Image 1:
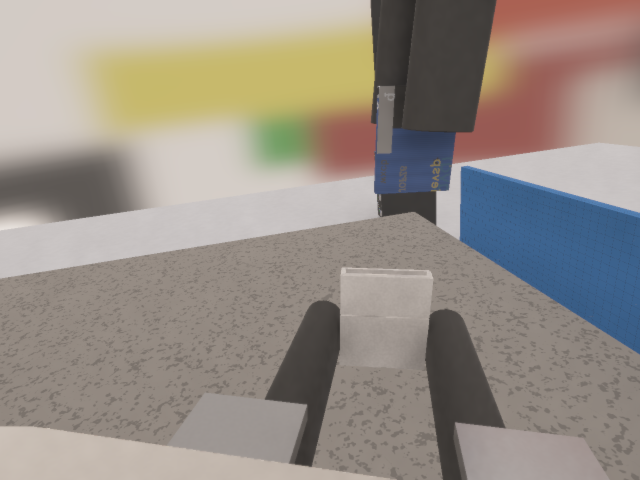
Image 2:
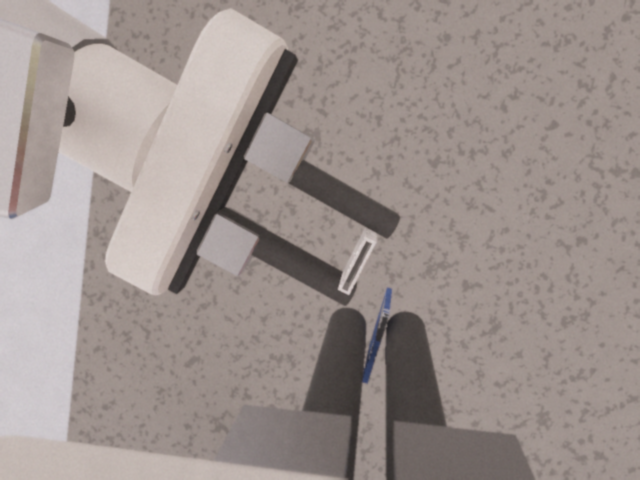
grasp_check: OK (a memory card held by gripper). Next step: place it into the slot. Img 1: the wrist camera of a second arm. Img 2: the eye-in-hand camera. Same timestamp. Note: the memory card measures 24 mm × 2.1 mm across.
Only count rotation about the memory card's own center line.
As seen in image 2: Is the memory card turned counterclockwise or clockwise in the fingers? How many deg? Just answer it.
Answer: Clockwise, 14°

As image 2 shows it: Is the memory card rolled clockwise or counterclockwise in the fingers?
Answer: Clockwise
